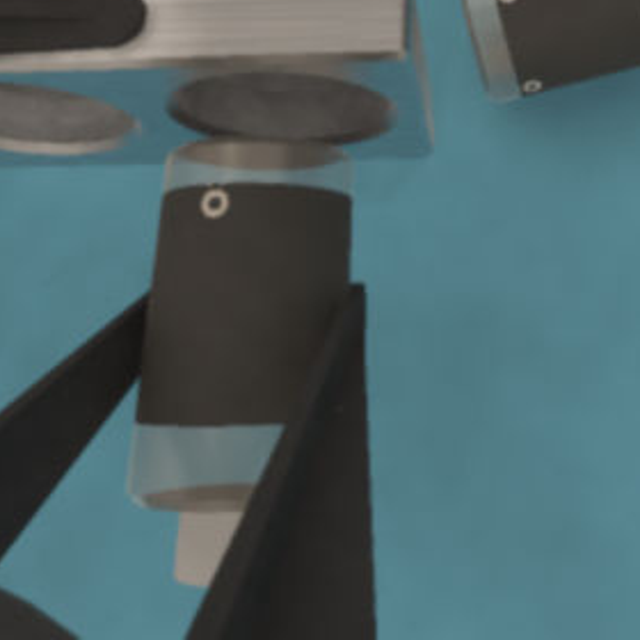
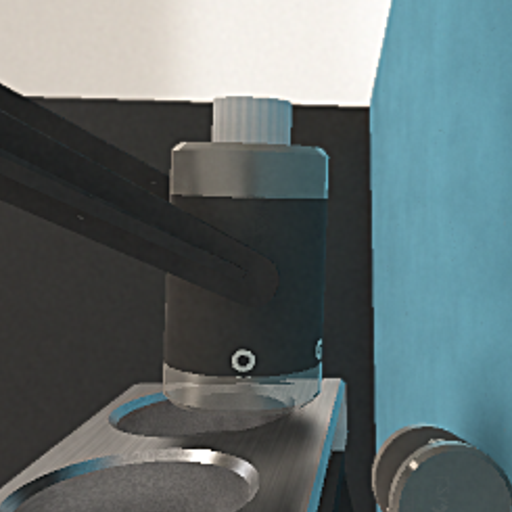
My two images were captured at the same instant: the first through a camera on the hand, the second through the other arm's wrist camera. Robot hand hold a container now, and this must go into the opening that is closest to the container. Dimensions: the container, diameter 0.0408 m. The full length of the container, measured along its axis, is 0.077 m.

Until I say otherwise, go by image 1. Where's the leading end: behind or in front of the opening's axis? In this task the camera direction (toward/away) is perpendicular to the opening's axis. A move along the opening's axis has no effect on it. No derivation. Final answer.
Behind
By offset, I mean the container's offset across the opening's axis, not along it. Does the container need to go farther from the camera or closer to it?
Closer to the camera, by 13.6 mm.
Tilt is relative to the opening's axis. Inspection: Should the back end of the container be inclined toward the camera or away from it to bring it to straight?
The back end should be inclined 4° toward the camera.
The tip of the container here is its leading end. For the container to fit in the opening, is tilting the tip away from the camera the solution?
Yes
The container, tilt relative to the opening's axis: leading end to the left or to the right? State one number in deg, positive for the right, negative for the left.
-1
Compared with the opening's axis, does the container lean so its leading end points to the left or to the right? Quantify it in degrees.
Left, 1 deg
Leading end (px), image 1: (262, 154)
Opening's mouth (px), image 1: (284, 114)
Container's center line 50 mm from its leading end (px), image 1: (243, 407)
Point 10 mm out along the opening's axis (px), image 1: (280, 161)
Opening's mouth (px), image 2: (203, 407)
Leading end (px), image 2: (242, 395)
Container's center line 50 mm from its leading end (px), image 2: (249, 203)
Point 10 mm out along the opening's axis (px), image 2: (202, 370)
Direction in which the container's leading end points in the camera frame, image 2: [-0.03, 1.00, -0.02]
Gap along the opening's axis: 4.9 mm
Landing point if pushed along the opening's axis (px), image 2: (243, 414)
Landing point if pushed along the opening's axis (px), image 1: (264, 133)
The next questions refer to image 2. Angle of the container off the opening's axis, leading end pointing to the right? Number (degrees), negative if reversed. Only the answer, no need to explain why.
-4
